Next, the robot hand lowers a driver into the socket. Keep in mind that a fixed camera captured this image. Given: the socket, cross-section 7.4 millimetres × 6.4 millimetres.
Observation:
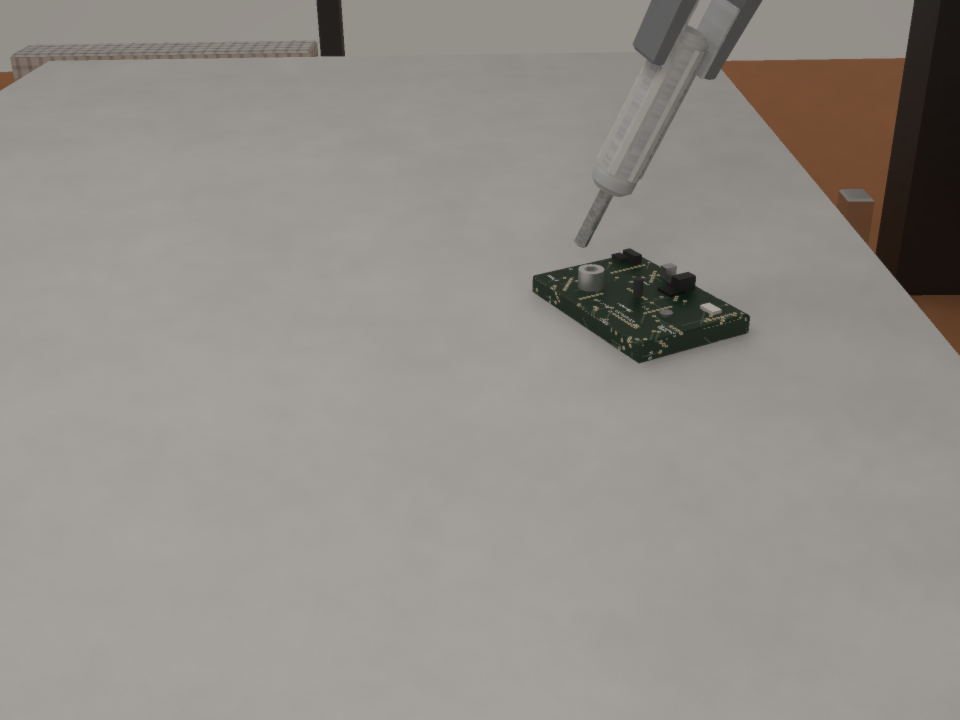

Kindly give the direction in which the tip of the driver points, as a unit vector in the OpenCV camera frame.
[-0.39, 0.79, 0.48]
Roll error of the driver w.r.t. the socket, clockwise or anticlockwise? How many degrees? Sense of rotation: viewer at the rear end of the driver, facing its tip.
Unclear from this view: somewhere between 4° clockwise and 28° anticlockwise. I'd look again from closer, or from another side.
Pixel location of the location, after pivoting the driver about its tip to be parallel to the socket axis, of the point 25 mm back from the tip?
(581, 193)
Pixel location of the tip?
(580, 244)
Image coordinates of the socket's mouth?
(591, 269)
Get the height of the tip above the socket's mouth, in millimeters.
15
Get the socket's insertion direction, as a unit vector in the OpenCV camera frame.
[0.02, 0.89, 0.45]
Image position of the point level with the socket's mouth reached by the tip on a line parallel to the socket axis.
(579, 274)
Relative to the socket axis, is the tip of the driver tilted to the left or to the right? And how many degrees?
24° left
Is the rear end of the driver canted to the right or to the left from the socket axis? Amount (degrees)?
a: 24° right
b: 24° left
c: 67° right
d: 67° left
a
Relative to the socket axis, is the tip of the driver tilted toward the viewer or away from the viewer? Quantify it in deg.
2° away
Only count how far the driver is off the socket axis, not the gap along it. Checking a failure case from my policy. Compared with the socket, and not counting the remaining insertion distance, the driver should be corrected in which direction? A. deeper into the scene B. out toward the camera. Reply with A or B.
A
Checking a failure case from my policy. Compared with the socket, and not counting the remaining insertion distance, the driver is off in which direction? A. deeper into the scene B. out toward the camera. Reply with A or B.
B
